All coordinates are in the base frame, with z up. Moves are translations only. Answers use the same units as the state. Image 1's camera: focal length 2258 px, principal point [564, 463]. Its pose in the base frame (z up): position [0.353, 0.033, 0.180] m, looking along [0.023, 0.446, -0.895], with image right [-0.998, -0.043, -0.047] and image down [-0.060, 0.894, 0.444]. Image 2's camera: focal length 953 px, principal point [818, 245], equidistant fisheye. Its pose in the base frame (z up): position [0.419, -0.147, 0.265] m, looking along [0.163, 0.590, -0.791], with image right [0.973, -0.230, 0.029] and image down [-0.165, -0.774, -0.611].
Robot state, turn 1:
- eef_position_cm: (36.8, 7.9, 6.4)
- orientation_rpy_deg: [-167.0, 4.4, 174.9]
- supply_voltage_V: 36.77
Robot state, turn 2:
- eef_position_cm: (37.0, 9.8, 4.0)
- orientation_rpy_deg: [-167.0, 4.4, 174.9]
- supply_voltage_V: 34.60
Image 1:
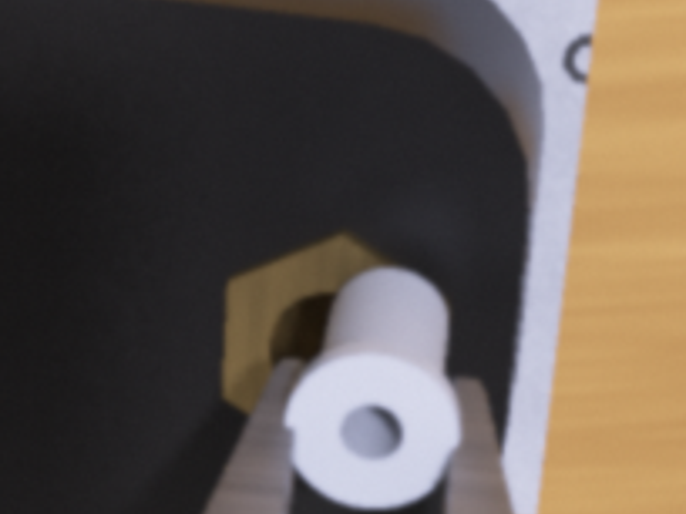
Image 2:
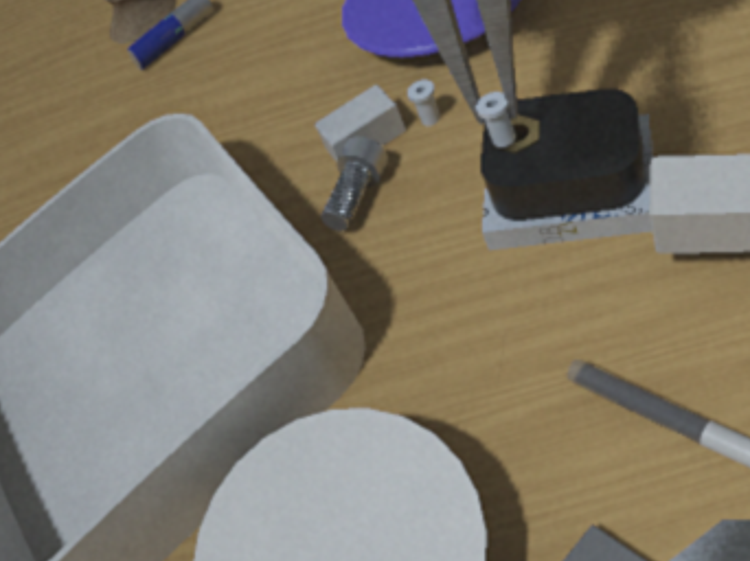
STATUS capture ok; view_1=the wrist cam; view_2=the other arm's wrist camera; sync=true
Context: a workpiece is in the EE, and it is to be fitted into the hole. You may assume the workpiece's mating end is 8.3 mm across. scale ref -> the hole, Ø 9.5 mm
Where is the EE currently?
(37.0, 9.8, 4.0)
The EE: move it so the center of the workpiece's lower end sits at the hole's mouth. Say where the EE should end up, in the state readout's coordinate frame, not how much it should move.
(37.4, 10.1, 3.8)
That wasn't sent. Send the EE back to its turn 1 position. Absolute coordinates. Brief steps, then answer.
Now at (37.0, 9.8, 4.0)
Move by (-0.2, -1.9, 2.4)
x: 37.0 - 0.2 = 36.8
y: 9.8 - 1.9 = 7.9
z: 4.0 + 2.4 = 6.4
So: (36.8, 7.9, 6.4)
